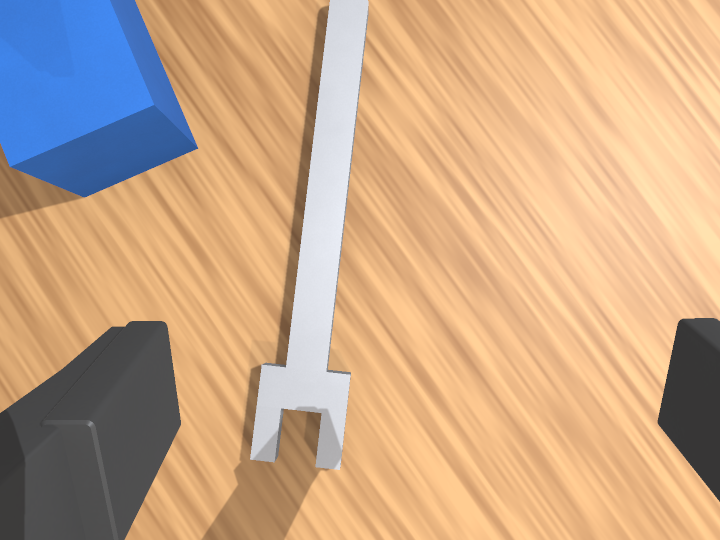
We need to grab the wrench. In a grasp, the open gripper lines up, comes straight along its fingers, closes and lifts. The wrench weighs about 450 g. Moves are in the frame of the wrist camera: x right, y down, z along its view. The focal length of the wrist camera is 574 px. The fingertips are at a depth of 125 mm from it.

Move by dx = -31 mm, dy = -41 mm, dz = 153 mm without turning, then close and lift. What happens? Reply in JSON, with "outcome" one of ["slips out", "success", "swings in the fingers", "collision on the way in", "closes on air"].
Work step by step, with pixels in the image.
Open fingertips: (213, 233) and (434, 232)
Their height above the table: 10 mm
Way in: clear.
The fingers overlap it by 7 mm from their tips.
Width at the pads: 21 mm
Once gripped, the pads press on it about 10° from head-on.
Weight: about 450 g
Center of mass: (321, 244)
The pads can hold that.
Answer: {"outcome": "success"}

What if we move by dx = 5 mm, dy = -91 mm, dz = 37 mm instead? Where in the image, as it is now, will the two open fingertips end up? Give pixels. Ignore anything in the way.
(234, 30) and (612, 26)

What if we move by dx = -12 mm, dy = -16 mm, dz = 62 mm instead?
(201, 291) and (528, 289)

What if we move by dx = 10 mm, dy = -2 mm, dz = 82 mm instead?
(275, 327) and (571, 325)

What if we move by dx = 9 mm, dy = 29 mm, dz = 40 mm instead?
(249, 449) and (621, 447)

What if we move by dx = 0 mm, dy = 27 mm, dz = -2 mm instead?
(172, 502) and (671, 501)

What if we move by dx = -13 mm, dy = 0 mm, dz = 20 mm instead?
(149, 360) and (572, 358)

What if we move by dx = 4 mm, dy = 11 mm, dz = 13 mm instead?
(207, 411) and (651, 409)
